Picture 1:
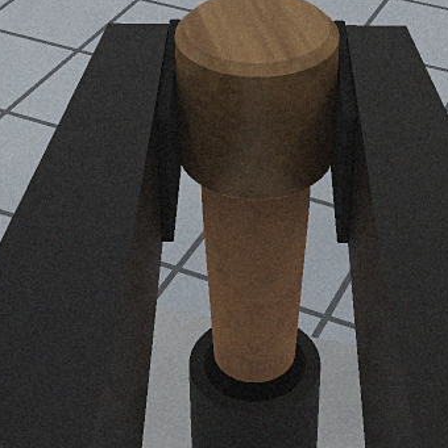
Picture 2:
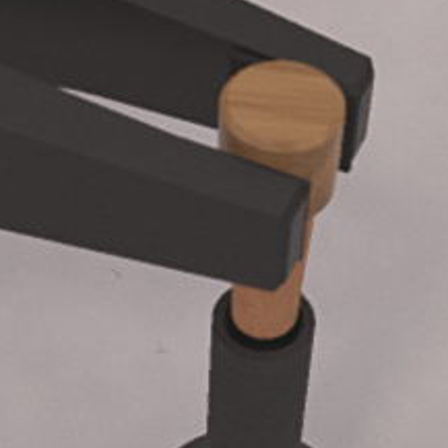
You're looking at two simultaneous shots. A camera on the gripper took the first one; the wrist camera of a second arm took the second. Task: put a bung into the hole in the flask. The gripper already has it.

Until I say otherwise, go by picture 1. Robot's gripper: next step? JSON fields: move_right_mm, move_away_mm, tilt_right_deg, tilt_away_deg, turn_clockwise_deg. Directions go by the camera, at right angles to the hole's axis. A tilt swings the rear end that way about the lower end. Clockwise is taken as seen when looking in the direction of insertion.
{"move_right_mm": 0.0, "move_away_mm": 0.0, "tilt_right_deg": 0, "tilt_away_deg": 0, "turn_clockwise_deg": 0}

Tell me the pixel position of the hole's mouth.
(254, 362)

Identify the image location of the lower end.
(254, 351)

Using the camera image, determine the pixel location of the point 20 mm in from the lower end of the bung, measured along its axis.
(255, 226)

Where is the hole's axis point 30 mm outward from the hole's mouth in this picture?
(256, 169)

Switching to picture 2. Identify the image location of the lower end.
(264, 312)

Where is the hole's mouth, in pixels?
(263, 319)

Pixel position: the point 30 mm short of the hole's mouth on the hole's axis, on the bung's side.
(274, 191)

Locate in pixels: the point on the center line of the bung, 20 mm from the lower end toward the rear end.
(271, 229)

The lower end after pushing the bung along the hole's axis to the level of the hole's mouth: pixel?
(263, 319)

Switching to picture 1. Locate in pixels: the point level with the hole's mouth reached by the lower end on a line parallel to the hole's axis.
(254, 362)
